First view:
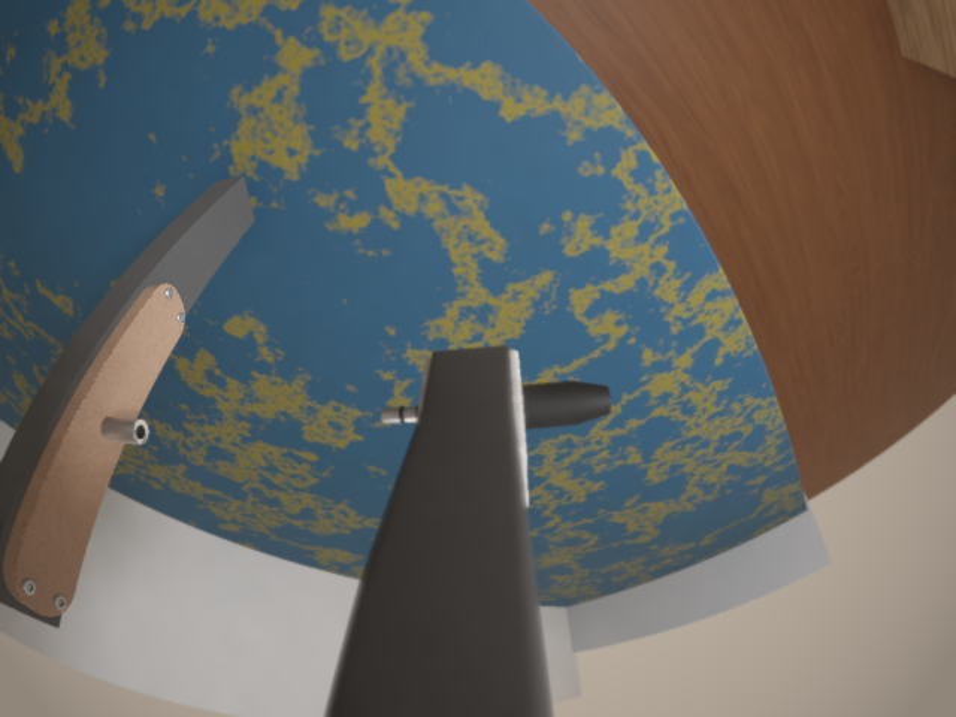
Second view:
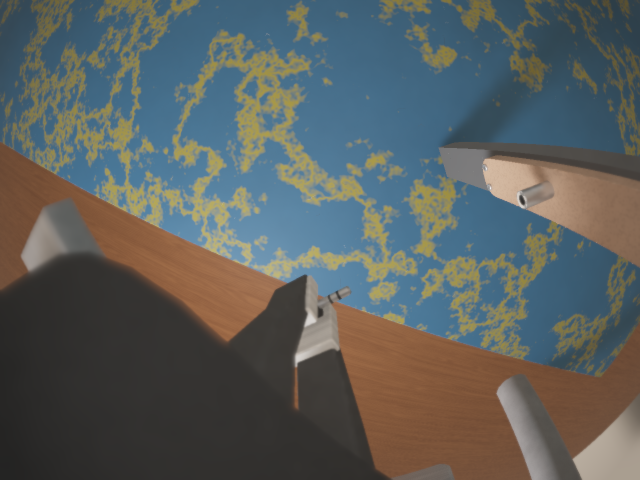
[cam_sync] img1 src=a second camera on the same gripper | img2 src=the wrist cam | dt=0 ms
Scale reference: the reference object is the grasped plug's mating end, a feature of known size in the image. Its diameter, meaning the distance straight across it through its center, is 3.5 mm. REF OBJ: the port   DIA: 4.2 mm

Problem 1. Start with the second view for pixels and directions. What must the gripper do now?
Tilt the grasped plug's tail end 10 degrees toward the top of the picture, pivoting on its leading end. Move the grasped plug 9.4 mm toward the top of the picture and 4.6 mm to the near side. Then push it straight in.
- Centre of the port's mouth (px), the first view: [140, 431]
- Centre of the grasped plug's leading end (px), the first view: [382, 415]
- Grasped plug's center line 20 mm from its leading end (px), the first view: [476, 410]
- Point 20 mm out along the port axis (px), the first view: [191, 436]
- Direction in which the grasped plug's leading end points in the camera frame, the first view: [-0.99, 0.08, 0.09]
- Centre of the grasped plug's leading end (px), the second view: [349, 289]
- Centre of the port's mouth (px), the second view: [522, 200]
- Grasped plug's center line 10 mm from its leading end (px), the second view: [326, 301]
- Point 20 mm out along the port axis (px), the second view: [480, 216]
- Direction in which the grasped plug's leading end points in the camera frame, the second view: [0.86, -0.48, -0.17]
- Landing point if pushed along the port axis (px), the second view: [525, 225]
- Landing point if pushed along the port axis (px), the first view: [121, 408]
